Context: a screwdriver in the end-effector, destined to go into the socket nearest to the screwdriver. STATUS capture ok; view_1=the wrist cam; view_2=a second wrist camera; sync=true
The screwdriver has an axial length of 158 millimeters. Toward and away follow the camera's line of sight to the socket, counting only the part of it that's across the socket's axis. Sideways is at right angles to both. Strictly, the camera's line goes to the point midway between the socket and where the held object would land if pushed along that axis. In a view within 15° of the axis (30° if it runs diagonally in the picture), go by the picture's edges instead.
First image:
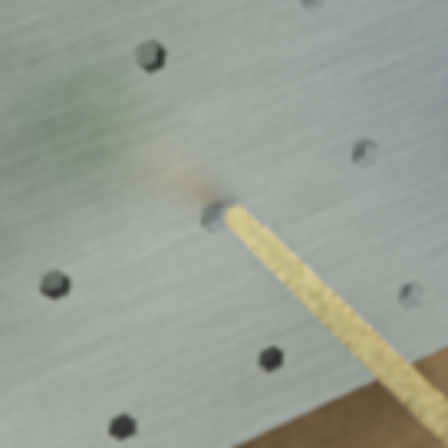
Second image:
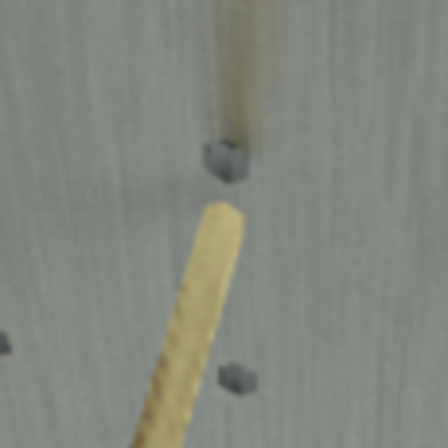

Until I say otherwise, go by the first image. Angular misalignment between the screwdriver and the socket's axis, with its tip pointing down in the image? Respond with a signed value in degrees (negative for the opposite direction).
-5

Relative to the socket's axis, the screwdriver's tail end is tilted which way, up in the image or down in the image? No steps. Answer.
Down

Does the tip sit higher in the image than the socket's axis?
Yes

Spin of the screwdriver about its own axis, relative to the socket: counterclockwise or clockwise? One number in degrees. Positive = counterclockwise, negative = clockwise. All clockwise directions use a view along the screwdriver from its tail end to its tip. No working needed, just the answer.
0

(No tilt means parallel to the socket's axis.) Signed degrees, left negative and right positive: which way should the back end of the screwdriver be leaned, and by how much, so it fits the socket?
-2°

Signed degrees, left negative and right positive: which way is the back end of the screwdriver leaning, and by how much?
+2°
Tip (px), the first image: [236, 217]
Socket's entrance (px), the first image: [215, 217]
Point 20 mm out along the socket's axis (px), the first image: [257, 254]
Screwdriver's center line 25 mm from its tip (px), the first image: [299, 278]
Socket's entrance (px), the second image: [226, 162]
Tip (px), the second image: [225, 218]
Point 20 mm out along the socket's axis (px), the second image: [197, 328]
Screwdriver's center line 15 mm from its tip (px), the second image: [188, 340]
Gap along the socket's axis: 4.3 mm
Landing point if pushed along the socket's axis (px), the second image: [231, 184]
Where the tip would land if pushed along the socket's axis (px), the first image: [227, 210]
